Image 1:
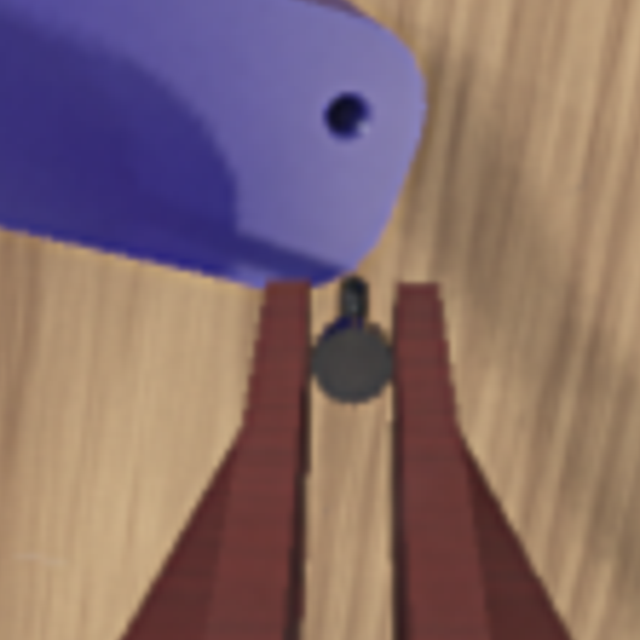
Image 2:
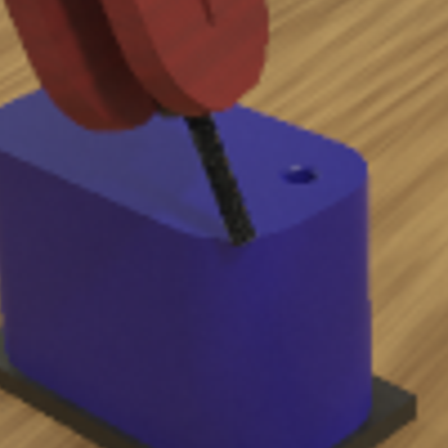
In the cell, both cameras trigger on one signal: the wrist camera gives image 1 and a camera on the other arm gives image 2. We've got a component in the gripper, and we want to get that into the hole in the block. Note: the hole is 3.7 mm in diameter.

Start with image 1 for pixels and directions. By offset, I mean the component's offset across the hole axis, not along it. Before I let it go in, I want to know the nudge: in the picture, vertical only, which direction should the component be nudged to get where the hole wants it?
Up

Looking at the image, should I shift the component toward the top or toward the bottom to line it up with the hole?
Shift it toward the top of the image.

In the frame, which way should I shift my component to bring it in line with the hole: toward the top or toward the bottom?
top

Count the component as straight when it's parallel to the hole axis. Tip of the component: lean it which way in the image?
Left

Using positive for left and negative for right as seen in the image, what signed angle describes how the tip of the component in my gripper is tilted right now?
-19°
